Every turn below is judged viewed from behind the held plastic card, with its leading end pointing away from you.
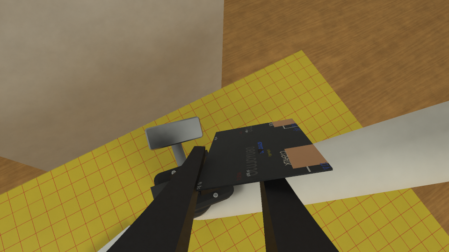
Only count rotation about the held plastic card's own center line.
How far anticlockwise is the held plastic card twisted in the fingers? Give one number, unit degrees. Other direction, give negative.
14
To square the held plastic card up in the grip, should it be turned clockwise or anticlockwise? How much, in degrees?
Clockwise, 14°
